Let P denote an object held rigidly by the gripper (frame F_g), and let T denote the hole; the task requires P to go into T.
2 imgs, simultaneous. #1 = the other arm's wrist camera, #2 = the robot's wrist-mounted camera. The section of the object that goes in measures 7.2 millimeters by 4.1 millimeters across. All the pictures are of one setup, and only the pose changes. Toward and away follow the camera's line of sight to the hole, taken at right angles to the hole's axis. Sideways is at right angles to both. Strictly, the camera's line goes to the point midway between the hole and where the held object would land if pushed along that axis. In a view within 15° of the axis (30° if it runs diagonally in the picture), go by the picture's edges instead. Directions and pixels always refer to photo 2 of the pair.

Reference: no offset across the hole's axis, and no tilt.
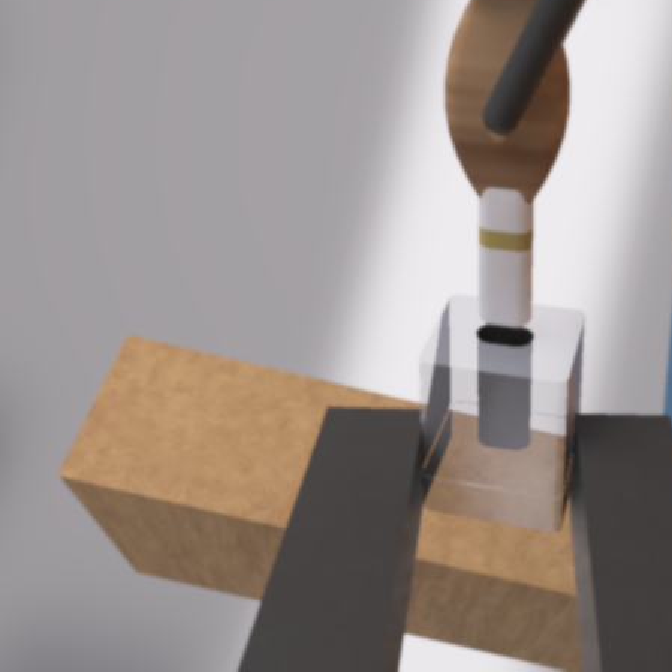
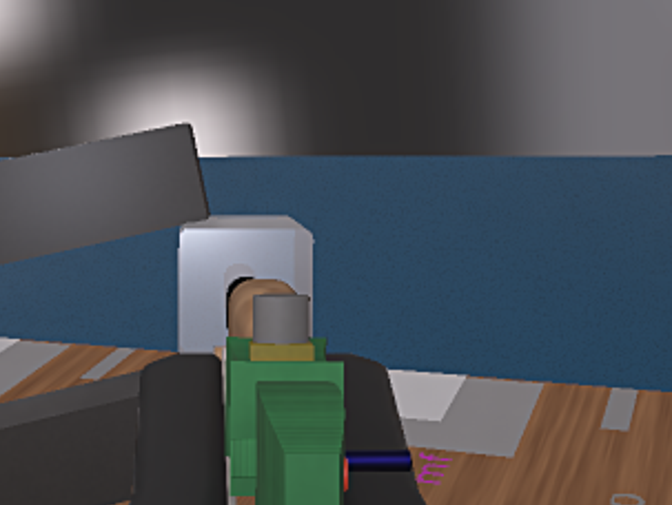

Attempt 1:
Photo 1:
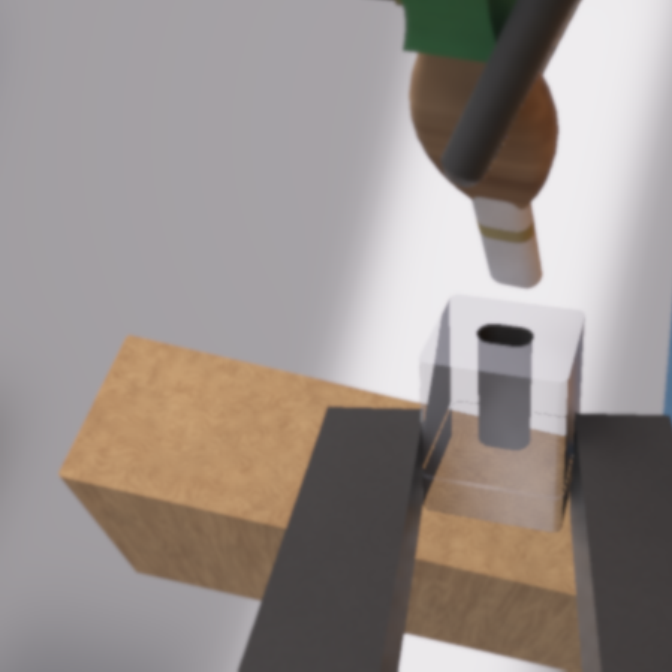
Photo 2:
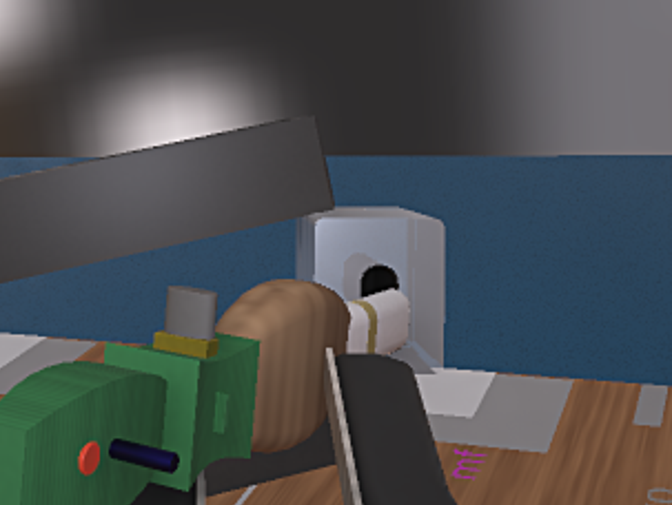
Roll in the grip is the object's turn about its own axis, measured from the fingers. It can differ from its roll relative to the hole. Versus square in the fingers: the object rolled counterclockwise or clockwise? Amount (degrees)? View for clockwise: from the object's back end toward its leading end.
clockwise, 4.8°

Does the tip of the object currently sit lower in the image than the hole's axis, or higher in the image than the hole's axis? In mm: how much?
lower, 1.4 mm
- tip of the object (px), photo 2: (393, 319)
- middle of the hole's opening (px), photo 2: (379, 296)
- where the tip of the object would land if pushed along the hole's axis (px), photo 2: (379, 307)
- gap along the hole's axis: 9.8 mm

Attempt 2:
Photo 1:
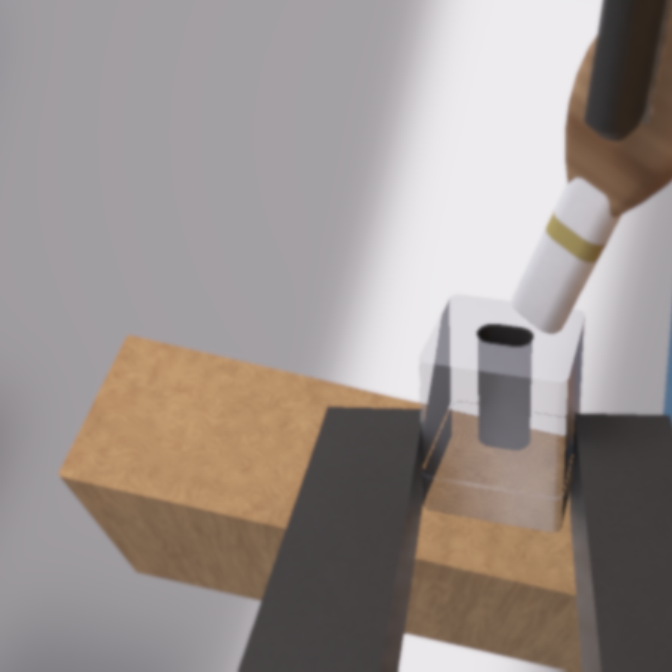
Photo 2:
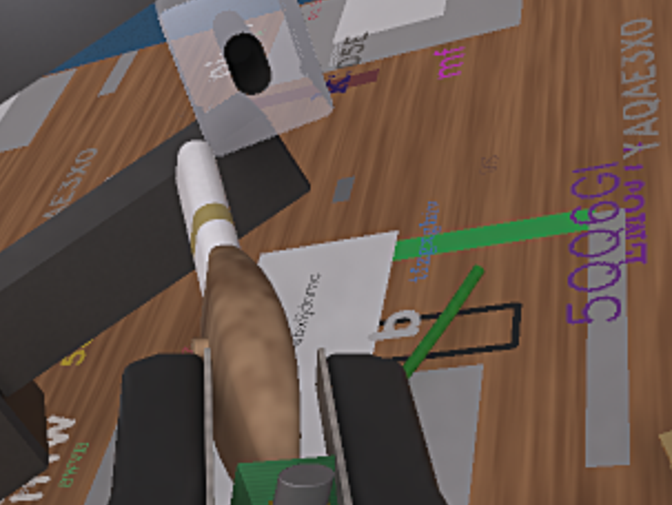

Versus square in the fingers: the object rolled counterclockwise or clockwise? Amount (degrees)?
clockwise, 4.5°

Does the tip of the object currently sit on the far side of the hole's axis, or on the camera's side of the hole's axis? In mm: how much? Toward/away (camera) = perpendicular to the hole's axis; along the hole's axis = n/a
far side, 6.0 mm
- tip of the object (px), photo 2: (193, 164)
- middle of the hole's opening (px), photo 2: (247, 64)
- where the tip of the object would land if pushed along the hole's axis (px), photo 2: (187, 138)
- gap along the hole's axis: 10.9 mm
